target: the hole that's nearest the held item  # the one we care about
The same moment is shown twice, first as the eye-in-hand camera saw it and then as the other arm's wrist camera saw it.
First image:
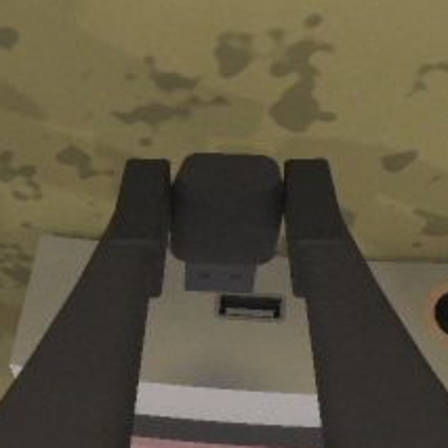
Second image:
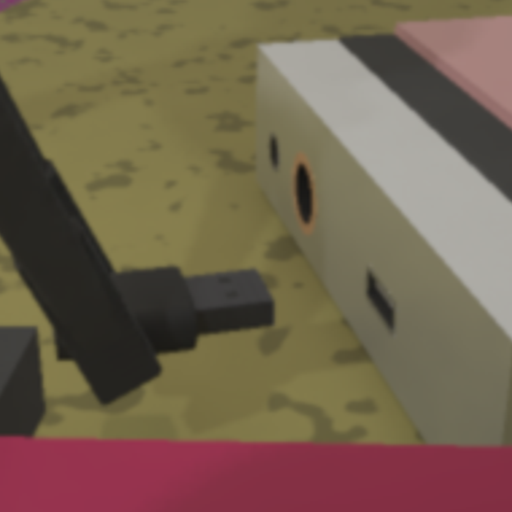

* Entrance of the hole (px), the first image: x=250, y=306
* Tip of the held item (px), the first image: x=218, y=282
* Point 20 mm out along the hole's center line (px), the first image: x=256, y=255
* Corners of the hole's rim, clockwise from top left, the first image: x=220, y=294, x=281, y=298, x=280, y=318, x=218, y=314
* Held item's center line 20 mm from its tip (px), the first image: x=225, y=217
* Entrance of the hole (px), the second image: x=380, y=300
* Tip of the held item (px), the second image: x=265, y=296
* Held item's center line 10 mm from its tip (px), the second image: x=200, y=304
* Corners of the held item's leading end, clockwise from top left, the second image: x=256, y=267, x=274, y=299, x=275, y=326, x=257, y=293
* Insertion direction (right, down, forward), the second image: [0.96, -0.11, 0.26]
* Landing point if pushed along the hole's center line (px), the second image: x=396, y=280
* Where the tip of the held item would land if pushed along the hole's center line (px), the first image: x=215, y=334
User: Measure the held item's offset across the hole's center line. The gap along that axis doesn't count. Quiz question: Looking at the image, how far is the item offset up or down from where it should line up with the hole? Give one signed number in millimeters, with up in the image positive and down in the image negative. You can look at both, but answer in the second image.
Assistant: +3 mm
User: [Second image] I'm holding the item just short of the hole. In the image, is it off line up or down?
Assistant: up
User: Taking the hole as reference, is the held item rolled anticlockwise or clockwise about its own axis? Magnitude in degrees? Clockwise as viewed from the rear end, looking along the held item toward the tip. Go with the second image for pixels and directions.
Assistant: 4 degrees anticlockwise
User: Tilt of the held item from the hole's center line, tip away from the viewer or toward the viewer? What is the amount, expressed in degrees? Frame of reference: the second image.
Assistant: 2 degrees toward
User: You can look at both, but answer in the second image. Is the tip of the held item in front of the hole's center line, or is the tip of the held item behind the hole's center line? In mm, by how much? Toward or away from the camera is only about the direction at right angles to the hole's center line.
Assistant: 9 mm in front
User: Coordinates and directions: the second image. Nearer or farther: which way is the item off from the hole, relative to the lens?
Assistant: Nearer
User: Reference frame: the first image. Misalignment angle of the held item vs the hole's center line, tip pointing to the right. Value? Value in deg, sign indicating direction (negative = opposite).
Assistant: -2
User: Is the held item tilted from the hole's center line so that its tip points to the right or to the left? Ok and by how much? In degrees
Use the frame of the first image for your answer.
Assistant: 2 degrees left
